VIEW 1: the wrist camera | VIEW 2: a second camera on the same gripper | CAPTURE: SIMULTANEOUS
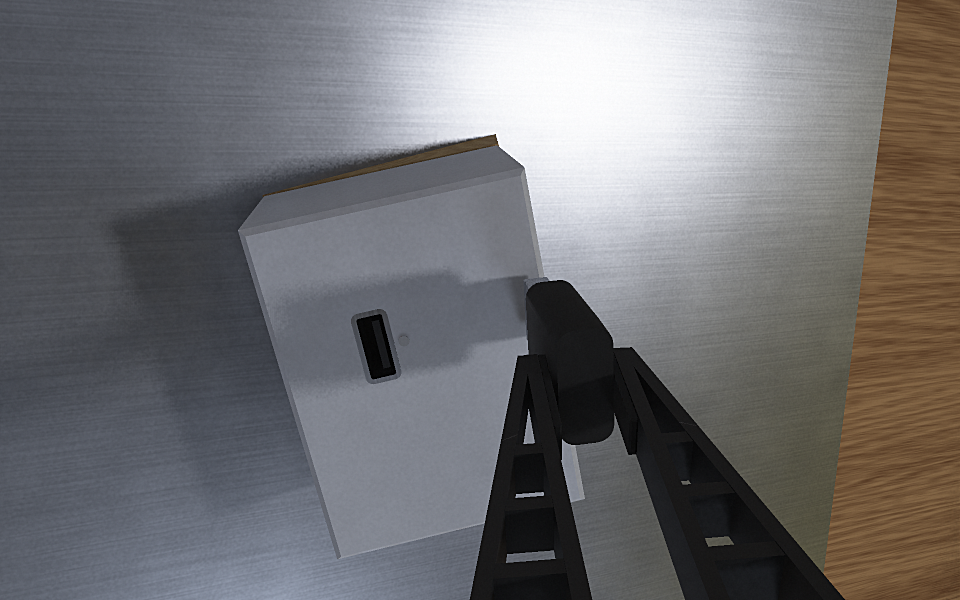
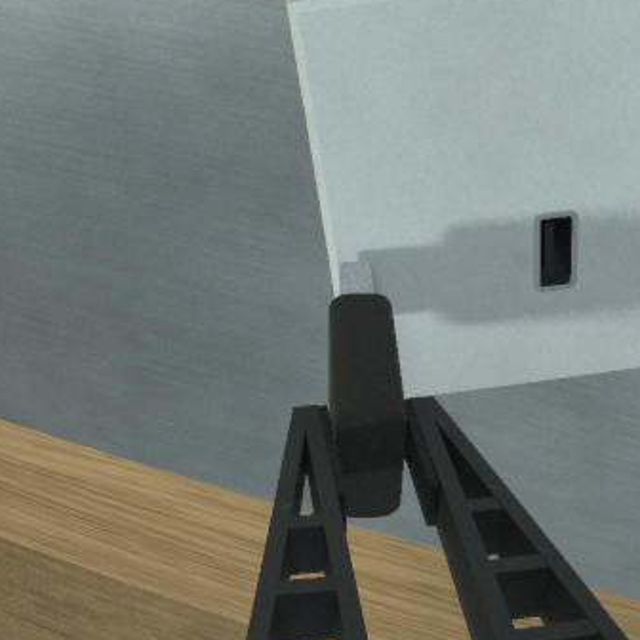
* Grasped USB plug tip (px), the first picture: (536,308)
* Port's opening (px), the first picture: (376,347)
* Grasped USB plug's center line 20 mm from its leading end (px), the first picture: (562,349)
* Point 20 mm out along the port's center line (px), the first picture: (376,389)
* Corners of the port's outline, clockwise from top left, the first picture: (355,319), (381,313), (396,373), (371,379)
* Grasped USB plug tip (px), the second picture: (354,294)
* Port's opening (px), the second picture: (555,252)
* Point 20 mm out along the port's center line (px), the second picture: (589,339)
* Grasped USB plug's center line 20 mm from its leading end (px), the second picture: (362,385)
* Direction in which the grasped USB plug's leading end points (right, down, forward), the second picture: [0.03, -0.62, 0.79]
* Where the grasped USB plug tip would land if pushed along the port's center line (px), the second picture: (353,284)
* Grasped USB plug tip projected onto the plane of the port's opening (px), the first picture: (534,304)
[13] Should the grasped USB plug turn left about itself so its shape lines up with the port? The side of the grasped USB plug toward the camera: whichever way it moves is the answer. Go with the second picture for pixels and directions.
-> Yes
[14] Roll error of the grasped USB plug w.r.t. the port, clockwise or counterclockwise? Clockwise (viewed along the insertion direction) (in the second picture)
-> Clockwise
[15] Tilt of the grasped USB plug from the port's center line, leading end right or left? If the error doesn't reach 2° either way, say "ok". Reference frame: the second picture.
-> ok
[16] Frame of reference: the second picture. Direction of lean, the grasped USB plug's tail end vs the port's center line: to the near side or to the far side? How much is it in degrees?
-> Near side, 2°
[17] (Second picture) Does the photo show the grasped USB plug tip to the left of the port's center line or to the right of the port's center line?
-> Left
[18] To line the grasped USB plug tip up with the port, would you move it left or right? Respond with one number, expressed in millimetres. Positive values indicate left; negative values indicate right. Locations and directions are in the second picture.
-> -30.3
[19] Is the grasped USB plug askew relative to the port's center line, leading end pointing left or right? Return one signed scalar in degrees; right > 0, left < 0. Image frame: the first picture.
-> -1
